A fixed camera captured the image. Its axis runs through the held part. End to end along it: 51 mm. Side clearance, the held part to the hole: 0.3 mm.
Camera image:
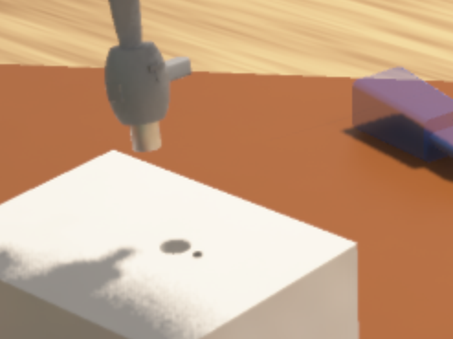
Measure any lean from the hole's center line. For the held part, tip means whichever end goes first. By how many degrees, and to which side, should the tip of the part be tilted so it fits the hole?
5° to the left
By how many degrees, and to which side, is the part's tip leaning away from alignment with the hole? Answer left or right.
5 degrees, right
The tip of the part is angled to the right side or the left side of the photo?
It is angled to the right side.
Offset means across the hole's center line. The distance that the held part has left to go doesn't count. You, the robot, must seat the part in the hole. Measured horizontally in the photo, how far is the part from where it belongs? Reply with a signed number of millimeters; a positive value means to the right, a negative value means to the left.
-4.1 mm
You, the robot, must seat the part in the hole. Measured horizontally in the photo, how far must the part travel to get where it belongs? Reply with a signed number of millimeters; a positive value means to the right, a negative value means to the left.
+4.1 mm
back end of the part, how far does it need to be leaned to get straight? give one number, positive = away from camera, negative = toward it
-12°
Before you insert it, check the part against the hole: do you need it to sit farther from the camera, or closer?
Farther
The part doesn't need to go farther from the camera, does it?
Yes, it does.
